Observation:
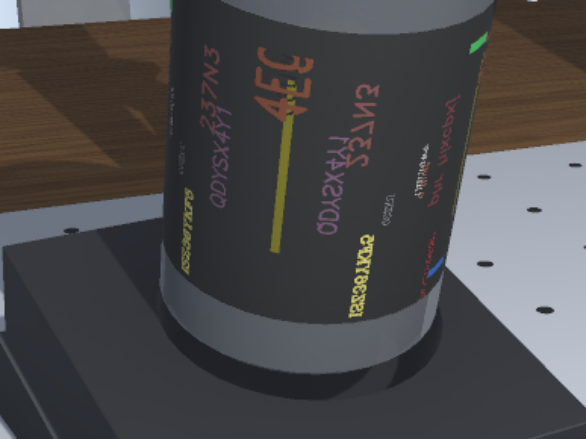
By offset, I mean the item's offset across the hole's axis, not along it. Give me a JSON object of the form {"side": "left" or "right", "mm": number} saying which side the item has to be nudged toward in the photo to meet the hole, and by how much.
{"side": "right", "mm": 1.1}
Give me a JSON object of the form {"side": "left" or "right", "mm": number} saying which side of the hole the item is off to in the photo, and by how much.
{"side": "left", "mm": 1.1}
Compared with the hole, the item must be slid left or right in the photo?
Right
